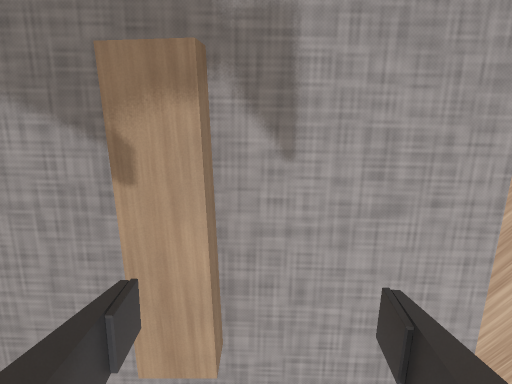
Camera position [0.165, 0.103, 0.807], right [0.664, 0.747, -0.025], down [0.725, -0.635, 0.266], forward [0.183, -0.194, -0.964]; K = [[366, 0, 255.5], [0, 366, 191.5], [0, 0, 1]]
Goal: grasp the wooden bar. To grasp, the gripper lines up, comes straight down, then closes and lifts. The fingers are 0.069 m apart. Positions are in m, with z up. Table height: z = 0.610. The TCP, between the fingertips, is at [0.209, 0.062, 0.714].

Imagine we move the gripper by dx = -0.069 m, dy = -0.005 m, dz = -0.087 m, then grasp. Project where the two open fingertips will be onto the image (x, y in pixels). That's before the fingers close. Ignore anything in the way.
[89, 114] and [230, 118]

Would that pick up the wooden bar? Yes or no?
Yes

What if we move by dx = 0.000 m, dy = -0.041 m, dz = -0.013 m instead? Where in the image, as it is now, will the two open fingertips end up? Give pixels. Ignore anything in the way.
[72, 350] and [270, 357]

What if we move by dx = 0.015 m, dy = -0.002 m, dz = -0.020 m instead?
[185, 303] and [382, 310]

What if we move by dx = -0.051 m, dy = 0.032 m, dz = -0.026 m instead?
[119, 91] and [336, 97]
